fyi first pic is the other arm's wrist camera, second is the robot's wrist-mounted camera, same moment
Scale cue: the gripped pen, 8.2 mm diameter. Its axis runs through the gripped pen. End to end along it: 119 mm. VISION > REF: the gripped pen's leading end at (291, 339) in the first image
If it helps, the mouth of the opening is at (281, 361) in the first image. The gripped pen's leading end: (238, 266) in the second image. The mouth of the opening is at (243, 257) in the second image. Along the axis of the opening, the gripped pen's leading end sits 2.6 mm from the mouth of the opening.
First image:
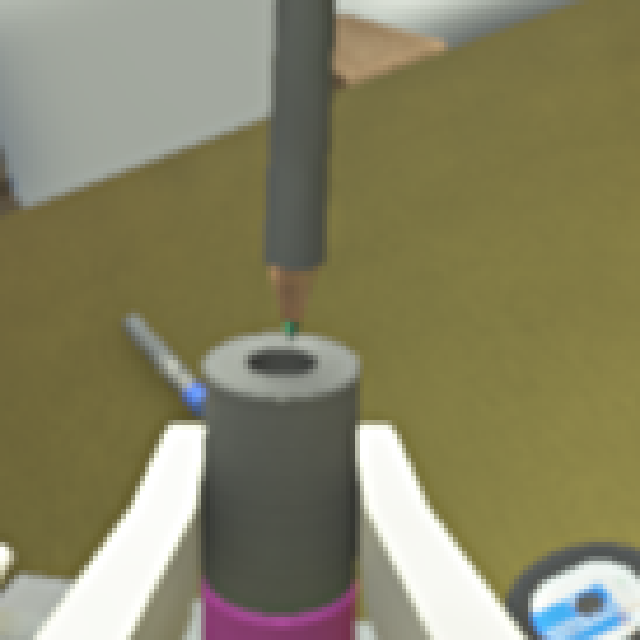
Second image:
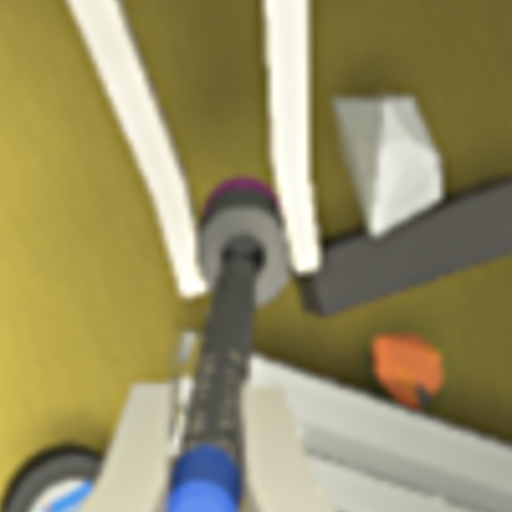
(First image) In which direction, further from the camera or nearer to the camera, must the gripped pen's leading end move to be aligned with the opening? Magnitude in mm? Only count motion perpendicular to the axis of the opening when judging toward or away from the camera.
1.0 mm nearer

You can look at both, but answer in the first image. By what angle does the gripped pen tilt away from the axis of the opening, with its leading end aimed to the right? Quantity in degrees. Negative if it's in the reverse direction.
-2

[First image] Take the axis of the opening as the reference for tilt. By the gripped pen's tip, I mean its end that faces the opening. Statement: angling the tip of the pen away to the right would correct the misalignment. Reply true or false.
true
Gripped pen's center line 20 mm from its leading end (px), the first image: (297, 188)
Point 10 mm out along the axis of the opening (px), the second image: (243, 268)
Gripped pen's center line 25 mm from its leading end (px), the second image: (233, 297)
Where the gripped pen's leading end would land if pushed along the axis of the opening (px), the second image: (238, 263)
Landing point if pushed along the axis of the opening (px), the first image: (291, 358)
